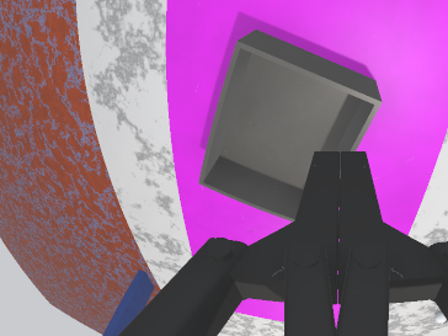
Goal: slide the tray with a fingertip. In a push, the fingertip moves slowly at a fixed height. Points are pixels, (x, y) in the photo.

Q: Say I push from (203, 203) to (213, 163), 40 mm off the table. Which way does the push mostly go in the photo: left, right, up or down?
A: up

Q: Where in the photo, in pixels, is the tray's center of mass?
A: (284, 131)

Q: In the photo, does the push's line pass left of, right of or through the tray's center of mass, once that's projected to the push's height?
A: Left of it

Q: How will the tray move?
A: It slides, and turns clockwise by about 10° (seen from above).
